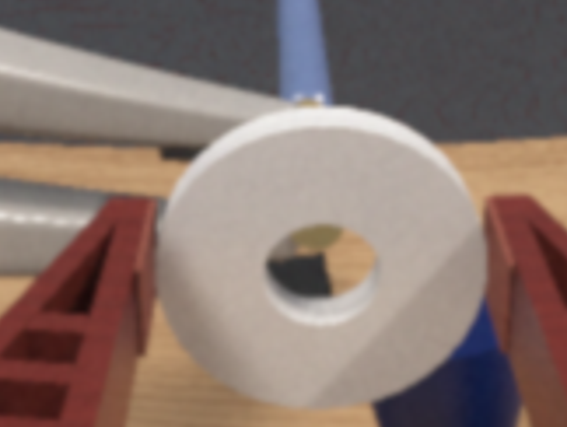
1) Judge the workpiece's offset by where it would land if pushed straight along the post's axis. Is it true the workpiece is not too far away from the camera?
Yes
